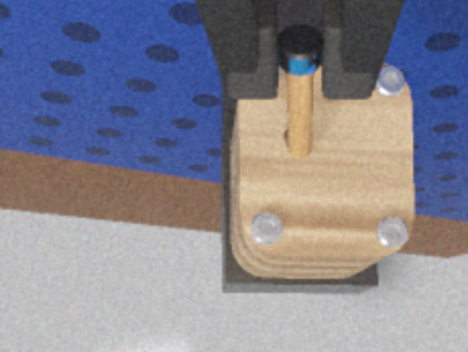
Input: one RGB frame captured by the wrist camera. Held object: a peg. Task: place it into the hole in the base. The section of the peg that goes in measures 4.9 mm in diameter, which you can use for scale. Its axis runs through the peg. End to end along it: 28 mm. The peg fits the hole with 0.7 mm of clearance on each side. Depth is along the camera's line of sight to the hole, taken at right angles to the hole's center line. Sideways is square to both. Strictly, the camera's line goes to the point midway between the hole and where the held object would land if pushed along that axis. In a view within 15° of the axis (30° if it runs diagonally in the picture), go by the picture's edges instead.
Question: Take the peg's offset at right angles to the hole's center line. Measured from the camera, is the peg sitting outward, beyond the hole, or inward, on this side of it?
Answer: Inward
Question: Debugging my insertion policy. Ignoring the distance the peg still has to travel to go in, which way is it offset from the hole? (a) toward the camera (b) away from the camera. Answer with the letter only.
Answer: a
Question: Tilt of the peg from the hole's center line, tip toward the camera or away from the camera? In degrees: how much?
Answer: toward, 13°
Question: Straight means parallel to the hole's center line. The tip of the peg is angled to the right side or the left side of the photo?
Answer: It is angled to the right side.
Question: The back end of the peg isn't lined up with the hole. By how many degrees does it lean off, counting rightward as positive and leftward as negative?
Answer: -16°
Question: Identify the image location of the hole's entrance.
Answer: (298, 137)
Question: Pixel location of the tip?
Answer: (300, 149)
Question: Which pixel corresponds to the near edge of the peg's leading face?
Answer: (295, 158)
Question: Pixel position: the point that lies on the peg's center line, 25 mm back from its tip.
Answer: (300, 55)
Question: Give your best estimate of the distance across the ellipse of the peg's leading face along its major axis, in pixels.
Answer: 23 px
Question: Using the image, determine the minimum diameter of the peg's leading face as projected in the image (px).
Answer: 19 px
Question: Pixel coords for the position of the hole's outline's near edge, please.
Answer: (292, 150)
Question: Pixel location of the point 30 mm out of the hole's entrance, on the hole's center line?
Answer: (329, 68)
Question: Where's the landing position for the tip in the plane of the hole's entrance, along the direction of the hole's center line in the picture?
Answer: (298, 152)
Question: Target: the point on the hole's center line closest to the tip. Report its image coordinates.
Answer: (299, 134)
